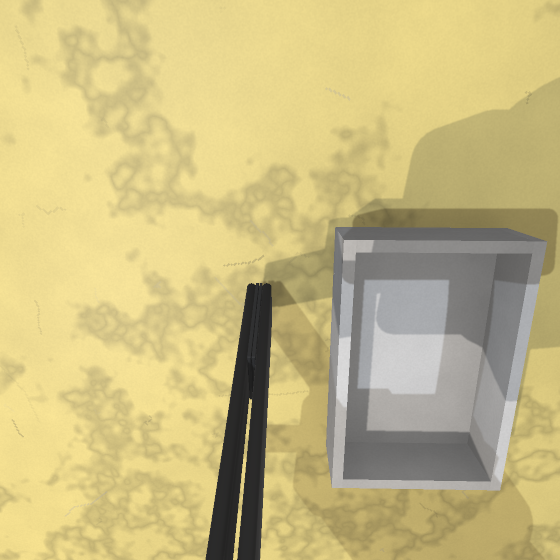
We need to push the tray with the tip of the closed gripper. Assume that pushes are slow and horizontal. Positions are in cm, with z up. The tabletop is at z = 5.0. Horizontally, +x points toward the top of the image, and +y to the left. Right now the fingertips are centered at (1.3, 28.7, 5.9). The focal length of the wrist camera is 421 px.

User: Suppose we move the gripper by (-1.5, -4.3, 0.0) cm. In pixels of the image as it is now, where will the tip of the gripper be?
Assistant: (373, 340)

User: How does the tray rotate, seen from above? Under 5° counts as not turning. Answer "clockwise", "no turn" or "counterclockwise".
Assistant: no turn

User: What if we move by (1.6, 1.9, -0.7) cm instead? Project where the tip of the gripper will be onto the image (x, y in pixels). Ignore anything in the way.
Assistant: (209, 255)

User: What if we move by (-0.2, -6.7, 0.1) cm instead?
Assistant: (442, 308)

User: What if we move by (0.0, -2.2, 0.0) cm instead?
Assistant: (318, 302)
